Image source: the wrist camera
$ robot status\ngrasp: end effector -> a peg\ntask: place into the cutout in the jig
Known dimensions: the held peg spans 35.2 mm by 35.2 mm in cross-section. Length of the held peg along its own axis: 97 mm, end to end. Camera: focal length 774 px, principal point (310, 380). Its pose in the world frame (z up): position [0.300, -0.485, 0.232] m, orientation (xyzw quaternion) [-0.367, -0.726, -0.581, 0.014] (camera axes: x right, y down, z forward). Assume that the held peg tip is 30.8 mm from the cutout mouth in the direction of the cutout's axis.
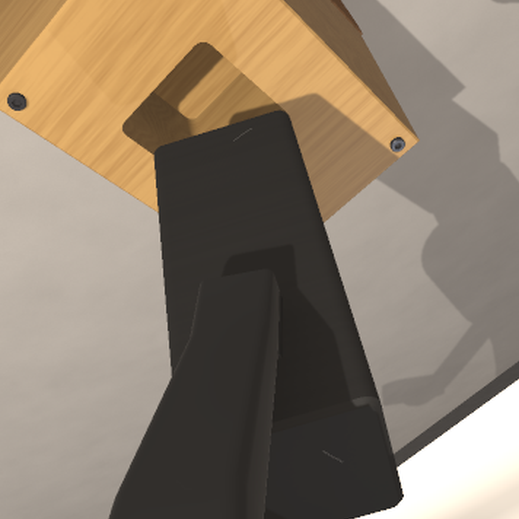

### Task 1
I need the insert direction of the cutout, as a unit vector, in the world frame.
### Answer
[0.00, 0.37, -0.93]
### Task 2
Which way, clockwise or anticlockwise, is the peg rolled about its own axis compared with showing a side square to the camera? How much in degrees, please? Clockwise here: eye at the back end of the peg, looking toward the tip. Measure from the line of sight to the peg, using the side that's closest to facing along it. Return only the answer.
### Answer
7 deg anticlockwise
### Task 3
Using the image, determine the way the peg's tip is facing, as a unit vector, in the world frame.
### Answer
[0.00, 0.43, -0.90]
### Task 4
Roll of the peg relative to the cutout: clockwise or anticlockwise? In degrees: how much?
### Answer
29 deg clockwise
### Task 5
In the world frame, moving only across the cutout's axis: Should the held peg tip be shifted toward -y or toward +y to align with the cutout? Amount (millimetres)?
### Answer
2 mm -y
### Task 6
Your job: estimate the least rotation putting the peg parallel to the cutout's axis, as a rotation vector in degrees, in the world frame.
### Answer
[-4, 0, 0]
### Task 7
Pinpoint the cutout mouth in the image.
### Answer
(206, 122)
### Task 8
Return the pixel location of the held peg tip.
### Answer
(238, 184)
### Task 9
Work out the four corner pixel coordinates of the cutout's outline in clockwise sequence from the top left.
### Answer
(202, 37), (291, 116), (210, 195), (117, 129)
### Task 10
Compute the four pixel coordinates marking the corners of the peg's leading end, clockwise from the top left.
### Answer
(156, 149), (283, 110), (311, 215), (199, 249)
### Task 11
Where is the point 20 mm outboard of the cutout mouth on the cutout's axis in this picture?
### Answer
(217, 163)
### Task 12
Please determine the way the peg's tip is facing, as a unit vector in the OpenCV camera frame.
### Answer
[-0.18, -0.73, 0.66]
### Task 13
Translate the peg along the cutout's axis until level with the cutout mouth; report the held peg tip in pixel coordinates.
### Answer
(220, 120)
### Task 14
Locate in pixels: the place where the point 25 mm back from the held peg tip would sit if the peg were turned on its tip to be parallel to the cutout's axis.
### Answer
(255, 245)
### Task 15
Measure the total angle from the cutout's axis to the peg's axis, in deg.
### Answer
4
